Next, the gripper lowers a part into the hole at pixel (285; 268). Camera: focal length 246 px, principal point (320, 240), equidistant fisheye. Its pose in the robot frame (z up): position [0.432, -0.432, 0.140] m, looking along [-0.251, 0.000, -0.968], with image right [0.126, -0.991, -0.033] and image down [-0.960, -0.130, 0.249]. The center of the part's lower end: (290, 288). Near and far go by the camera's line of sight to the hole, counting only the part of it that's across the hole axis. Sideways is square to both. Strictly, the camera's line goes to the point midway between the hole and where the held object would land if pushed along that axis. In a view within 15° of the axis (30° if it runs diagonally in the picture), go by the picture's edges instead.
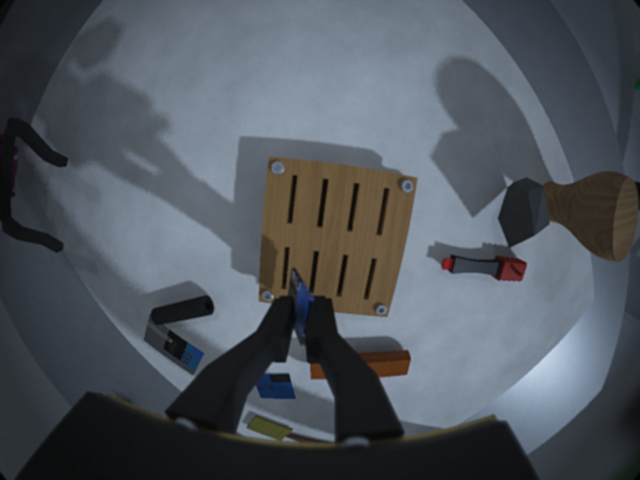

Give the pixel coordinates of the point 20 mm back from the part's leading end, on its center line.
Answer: (299, 308)
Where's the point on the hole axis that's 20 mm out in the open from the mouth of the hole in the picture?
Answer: (278, 284)
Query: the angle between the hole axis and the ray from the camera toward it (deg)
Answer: 23
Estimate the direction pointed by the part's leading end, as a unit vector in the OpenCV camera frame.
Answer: [-0.32, -0.28, 0.91]
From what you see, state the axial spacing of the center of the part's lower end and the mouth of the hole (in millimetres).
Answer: 8.6
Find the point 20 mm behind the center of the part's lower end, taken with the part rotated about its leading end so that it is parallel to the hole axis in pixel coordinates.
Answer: (283, 308)
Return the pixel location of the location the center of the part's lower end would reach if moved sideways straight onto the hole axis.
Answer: (282, 274)
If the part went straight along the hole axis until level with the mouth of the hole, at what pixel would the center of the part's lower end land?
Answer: (292, 282)
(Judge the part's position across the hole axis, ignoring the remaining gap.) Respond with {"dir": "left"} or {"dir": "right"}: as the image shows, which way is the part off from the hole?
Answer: {"dir": "right"}
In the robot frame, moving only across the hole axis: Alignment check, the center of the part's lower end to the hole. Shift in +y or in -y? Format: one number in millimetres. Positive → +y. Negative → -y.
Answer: 4.6
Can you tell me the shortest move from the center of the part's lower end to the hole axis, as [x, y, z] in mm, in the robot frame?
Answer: [7.1, 4.6, 0.0]
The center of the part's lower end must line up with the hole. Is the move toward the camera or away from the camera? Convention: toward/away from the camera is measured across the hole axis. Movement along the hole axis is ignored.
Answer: Toward
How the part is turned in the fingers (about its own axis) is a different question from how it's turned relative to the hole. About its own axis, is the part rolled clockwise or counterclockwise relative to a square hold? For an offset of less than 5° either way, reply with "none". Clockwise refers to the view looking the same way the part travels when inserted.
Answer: Clockwise
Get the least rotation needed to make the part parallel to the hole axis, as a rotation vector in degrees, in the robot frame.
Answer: [-20, 0, 0]
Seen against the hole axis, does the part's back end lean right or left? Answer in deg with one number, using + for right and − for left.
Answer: 20
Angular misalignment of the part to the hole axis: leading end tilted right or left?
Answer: Left
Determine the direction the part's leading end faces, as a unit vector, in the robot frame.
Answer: [0.00, 0.35, -0.94]
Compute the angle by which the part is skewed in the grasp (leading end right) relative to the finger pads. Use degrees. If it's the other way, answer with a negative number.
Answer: -20
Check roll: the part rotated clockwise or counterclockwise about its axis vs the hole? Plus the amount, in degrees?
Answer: 2° clockwise
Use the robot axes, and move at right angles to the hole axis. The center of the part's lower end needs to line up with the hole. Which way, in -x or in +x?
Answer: +x
